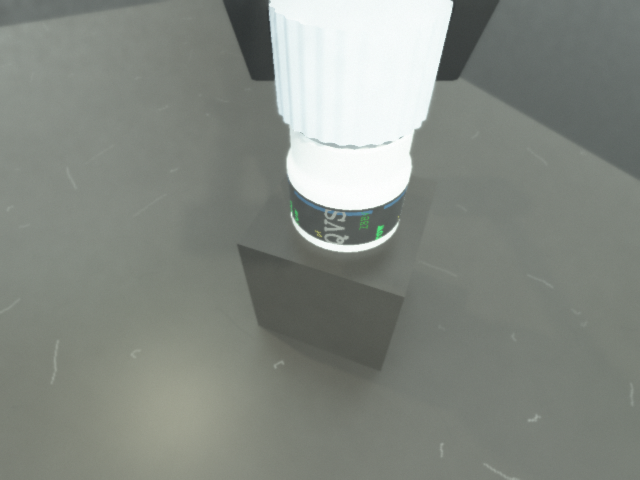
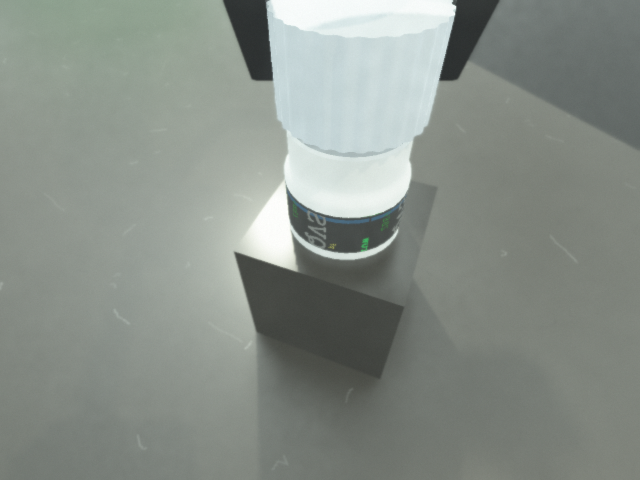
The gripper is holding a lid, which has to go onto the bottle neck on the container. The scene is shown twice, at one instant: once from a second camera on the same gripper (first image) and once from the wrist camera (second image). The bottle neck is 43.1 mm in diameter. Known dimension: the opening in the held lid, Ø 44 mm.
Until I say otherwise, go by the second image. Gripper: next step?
It's lined up and straight, so slide it straight on.
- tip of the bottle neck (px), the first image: (352, 113)
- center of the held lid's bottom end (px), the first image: (352, 102)
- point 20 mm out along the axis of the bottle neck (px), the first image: (356, 52)
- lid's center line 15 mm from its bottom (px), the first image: (355, 56)
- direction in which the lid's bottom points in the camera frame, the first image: [0.00, 0.66, 0.75]
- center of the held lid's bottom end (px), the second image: (352, 108)
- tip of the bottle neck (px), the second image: (350, 119)
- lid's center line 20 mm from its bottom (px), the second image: (357, 43)
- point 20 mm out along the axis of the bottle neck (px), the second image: (354, 58)
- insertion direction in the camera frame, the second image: [0.00, 0.66, 0.75]
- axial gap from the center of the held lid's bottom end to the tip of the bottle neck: 0.0041 m
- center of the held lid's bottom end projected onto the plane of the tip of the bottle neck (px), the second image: (351, 119)
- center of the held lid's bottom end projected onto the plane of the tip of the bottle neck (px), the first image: (351, 114)
